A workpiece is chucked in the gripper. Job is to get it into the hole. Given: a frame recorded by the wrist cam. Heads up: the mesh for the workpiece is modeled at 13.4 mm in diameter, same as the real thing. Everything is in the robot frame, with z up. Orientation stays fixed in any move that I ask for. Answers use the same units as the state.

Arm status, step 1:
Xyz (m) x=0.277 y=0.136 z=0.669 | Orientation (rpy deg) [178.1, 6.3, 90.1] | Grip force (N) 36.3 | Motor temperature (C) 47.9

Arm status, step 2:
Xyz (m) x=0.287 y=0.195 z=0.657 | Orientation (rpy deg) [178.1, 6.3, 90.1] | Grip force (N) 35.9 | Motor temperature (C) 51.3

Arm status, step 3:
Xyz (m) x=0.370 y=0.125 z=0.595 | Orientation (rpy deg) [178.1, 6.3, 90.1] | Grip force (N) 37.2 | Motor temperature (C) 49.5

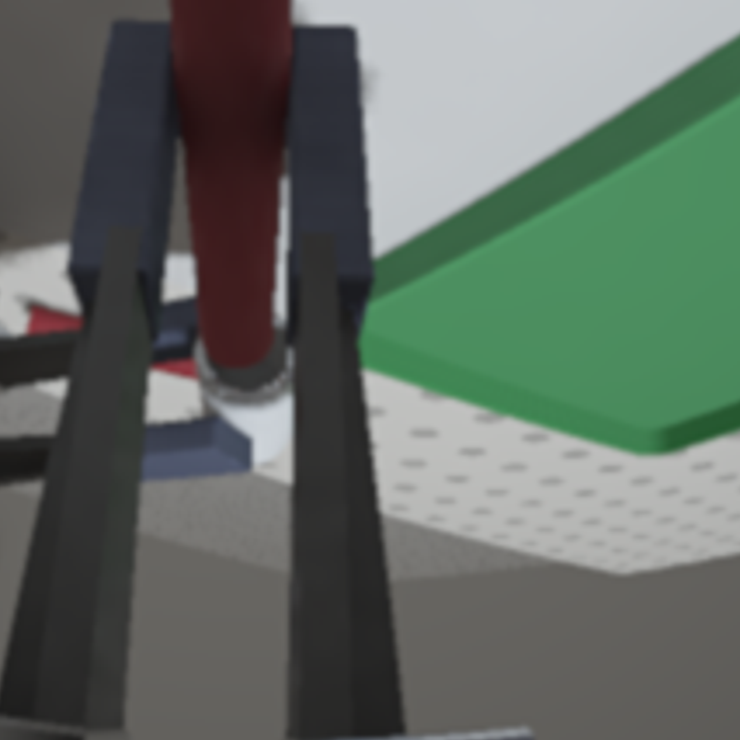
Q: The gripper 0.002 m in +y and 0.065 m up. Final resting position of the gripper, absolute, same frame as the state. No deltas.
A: x=0.370 y=0.127 z=0.660
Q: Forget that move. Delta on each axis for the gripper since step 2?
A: x=0.083 y=-0.070 z=-0.062
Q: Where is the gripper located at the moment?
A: x=0.370 y=0.125 z=0.595
